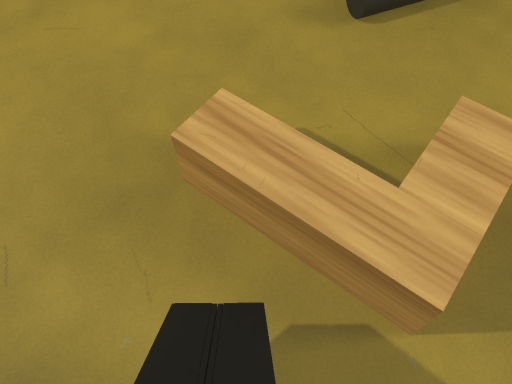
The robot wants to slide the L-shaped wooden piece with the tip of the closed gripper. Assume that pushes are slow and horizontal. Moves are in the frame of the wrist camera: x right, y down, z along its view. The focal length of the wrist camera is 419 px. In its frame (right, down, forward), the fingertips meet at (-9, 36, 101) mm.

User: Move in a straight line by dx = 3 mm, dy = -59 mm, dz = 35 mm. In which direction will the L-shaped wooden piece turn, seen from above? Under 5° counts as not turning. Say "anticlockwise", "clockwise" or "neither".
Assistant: clockwise

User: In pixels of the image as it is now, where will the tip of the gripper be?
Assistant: (239, 121)

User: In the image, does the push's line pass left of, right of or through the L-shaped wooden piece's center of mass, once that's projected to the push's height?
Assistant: Left of it
